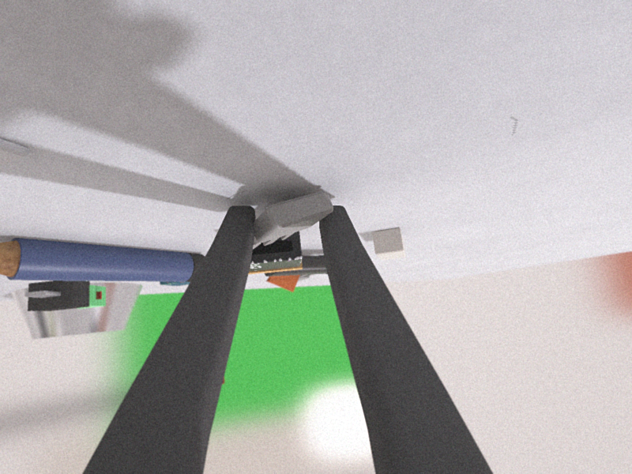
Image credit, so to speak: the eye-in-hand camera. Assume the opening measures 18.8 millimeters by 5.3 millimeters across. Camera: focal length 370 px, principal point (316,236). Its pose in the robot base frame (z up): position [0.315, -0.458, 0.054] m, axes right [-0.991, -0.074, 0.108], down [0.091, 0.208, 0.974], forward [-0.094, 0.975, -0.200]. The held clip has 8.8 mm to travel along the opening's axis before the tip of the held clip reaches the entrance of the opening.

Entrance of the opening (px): (270,247)
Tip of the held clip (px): (265,239)
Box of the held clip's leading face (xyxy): [244, 228, 285, 250]
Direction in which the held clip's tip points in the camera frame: [-0.40, 0.24, 0.89]
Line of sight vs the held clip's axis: 21°
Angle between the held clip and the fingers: 48°
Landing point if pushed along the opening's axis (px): (266,243)
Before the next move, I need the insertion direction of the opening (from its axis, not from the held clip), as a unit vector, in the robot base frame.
[0.00, 1.00, 0.00]
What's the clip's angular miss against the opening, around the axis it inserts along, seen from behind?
16 degrees counterclockwise
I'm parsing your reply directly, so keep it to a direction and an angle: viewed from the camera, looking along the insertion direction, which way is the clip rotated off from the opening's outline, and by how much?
counterclockwise 16°
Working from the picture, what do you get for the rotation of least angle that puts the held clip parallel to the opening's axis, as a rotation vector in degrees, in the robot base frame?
[-1, 0, 19]
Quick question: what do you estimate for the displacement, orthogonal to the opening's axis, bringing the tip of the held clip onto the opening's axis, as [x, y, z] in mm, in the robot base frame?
[-1.4, 0.0, 1.8]
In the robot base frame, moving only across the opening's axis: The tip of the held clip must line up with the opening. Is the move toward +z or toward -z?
+z
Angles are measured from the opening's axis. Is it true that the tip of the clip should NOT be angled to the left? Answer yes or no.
yes
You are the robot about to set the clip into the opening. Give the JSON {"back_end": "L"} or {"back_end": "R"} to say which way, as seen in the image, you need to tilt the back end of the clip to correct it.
{"back_end": "L"}
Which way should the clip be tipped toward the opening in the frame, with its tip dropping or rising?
rising
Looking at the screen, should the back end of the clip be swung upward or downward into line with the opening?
downward
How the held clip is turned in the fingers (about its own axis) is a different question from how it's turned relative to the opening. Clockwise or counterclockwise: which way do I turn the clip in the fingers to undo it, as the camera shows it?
clockwise
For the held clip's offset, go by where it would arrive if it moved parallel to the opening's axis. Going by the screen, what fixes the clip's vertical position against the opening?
Bring it lower
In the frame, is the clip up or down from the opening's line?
It's up from the line in the frame.
